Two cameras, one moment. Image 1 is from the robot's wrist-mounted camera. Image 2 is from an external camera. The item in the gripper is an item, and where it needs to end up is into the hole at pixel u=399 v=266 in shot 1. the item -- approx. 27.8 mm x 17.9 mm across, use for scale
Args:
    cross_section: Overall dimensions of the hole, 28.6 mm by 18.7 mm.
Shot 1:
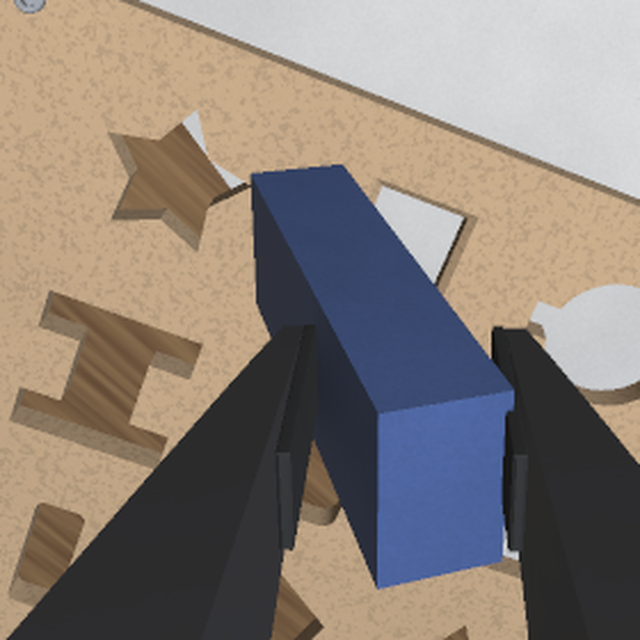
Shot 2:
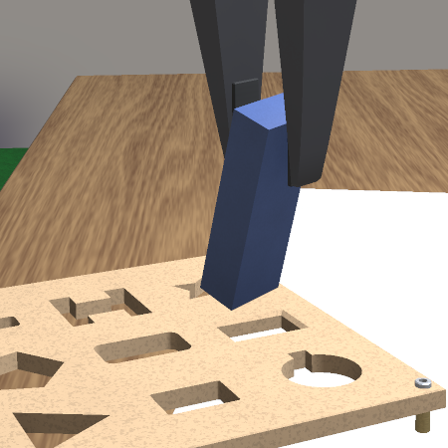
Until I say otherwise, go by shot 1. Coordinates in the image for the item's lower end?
(298, 235)

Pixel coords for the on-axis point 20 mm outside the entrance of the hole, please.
(397, 306)

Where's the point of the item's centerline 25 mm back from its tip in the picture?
(331, 293)

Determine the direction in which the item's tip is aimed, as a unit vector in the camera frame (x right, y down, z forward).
[-0.32, -0.42, 0.85]

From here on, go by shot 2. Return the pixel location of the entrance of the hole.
(259, 325)

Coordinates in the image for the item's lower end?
(239, 287)

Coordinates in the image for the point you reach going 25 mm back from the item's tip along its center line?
(250, 236)

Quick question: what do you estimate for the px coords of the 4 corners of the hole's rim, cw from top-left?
(216, 323), (281, 311), (303, 326), (236, 339)

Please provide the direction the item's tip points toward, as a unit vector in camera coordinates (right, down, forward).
[-0.16, 0.89, 0.42]

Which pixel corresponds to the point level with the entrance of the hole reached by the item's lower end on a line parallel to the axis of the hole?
(239, 306)

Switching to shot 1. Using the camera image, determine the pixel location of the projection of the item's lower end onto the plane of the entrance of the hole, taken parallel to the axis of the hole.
(303, 221)

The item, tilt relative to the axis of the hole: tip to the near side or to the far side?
Near side

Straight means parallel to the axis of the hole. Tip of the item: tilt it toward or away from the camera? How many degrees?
Away, 2°

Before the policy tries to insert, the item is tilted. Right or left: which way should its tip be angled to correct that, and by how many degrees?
Right, 19 degrees

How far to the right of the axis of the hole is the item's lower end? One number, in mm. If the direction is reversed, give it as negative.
-20.7

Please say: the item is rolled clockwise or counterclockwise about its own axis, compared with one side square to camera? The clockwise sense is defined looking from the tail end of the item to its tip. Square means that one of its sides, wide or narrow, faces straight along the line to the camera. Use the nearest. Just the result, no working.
Clockwise

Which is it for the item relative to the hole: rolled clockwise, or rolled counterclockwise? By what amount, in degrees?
Counterclockwise, 22°

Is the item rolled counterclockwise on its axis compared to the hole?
Yes

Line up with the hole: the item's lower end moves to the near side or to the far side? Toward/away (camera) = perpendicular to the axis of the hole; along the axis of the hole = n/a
Far side

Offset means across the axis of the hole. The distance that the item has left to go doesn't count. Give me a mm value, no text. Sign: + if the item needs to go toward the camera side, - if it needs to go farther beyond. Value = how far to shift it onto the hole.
-6.4

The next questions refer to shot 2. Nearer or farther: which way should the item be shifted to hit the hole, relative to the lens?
Nearer

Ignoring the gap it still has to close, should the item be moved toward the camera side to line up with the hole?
Yes
